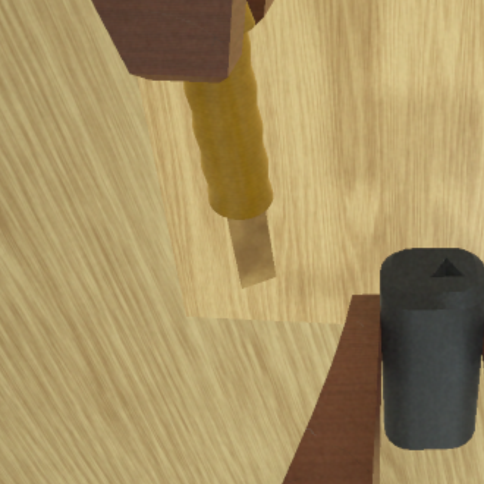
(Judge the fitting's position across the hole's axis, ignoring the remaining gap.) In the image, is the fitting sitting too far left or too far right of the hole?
Left
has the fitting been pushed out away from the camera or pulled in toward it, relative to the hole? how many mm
pulled in toward the camera, 10.3 mm
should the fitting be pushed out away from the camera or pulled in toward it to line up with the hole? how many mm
pushed out away from the camera, 10.3 mm
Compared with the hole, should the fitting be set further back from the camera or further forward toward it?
Further back
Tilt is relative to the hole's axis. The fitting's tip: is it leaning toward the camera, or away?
away
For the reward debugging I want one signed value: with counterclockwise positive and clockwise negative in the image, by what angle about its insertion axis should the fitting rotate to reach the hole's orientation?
-26°
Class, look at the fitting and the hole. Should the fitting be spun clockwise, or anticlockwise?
clockwise
